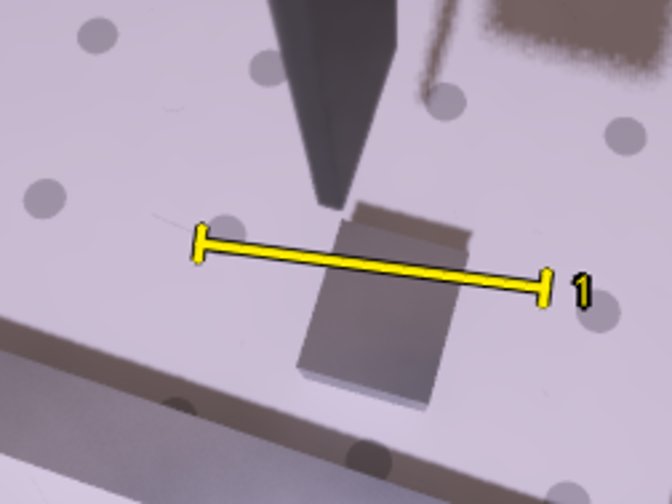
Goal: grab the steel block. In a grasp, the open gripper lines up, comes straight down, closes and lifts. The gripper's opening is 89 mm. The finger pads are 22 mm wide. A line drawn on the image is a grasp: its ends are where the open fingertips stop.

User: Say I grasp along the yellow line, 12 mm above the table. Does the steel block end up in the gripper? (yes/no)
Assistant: yes
